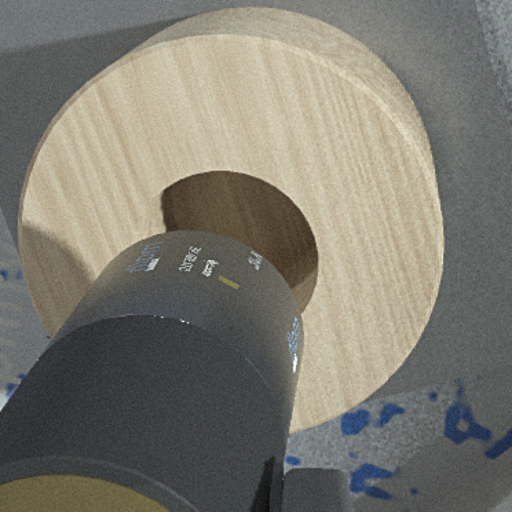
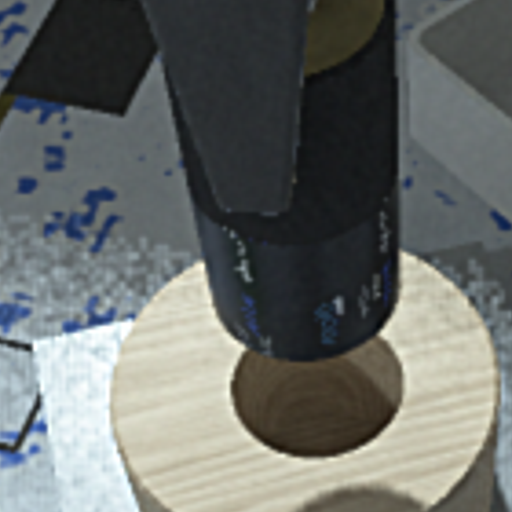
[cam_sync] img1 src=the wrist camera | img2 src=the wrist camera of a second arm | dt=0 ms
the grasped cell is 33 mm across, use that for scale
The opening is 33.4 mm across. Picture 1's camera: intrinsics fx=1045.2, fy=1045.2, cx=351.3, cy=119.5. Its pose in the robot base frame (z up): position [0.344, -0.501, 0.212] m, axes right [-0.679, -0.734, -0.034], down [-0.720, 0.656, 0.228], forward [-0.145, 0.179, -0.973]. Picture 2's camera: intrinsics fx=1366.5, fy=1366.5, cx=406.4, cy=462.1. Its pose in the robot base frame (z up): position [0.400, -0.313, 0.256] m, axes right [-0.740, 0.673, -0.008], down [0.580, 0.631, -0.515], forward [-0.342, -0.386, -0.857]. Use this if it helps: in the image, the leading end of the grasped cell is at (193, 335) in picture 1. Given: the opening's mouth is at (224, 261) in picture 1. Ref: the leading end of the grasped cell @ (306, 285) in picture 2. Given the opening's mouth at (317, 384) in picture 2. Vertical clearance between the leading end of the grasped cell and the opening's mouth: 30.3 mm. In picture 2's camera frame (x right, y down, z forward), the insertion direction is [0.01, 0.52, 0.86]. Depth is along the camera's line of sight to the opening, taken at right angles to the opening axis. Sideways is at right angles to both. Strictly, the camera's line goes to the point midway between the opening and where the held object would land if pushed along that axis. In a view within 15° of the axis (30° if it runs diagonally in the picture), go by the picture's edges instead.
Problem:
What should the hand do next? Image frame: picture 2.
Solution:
It's lined up and straight, so push it straight in.
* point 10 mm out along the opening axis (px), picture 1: (215, 283)
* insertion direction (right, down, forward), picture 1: [0.03, -0.23, 0.97]
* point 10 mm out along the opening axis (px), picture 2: (314, 354)
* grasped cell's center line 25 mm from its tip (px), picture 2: (295, 185)
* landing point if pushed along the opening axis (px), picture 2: (317, 384)
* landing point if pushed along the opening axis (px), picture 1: (224, 261)
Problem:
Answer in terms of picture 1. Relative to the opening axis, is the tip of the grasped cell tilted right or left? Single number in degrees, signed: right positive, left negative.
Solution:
0
